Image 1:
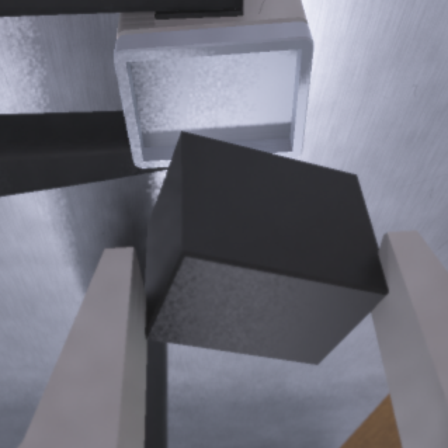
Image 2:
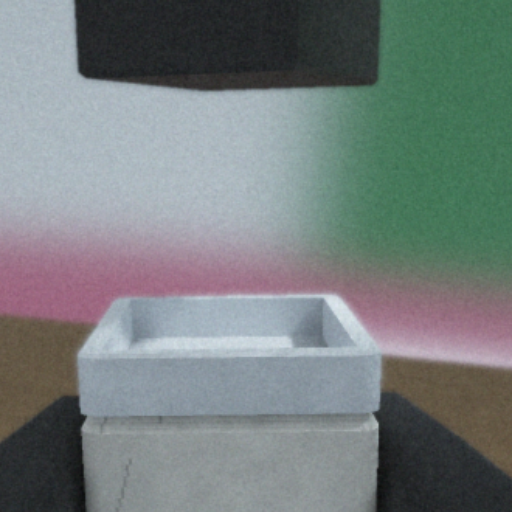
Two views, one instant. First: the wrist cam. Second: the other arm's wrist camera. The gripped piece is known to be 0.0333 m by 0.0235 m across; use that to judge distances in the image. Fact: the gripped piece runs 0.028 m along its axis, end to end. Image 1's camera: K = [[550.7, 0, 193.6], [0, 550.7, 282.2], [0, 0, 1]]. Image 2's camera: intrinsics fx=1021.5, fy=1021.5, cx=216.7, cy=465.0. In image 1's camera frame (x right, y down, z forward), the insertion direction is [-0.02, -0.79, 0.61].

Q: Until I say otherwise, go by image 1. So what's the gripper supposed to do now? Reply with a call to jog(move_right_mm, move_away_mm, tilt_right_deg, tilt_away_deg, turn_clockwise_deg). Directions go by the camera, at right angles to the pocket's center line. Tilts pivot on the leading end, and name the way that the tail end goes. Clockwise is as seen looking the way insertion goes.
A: jog(-4.8, -2.1, 0, 0, -21)
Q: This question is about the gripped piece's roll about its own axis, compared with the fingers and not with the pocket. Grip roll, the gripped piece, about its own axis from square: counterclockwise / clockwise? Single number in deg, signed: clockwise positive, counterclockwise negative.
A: 21
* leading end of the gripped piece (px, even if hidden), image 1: [247, 198]
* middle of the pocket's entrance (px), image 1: [215, 110]
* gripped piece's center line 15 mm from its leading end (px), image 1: [254, 258]
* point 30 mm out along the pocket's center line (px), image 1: [222, 208]
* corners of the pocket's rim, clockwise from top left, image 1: [125, 62], [302, 49], [292, 151], [143, 161]
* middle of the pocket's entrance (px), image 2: [228, 319]
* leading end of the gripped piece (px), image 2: [241, 82]
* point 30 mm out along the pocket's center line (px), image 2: [225, 40]
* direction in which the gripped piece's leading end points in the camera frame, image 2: [0.01, 0.95, 0.30]
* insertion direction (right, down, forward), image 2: [0.01, 0.95, 0.30]
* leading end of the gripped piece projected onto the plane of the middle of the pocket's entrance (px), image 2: [243, 312]
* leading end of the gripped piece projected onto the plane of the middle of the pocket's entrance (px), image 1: [238, 116]
